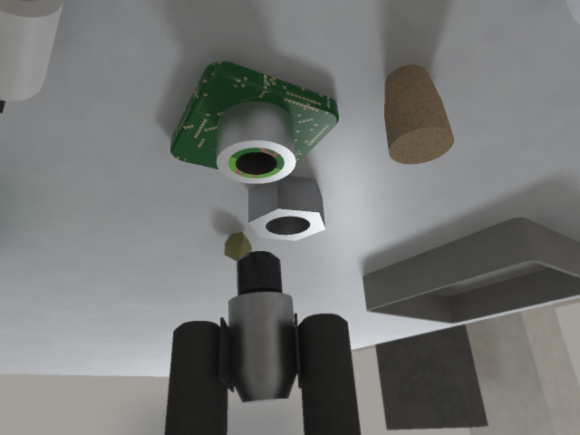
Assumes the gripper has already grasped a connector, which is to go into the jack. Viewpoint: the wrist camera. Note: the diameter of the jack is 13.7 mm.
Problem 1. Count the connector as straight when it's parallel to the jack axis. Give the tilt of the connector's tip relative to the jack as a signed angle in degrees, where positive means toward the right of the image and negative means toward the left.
-2°
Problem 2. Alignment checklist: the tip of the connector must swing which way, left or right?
right
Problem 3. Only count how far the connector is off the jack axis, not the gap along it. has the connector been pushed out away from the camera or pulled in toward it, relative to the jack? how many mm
pushed out away from the camera, 6.0 mm
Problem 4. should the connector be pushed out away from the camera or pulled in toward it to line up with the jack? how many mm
pulled in toward the camera, 6.0 mm
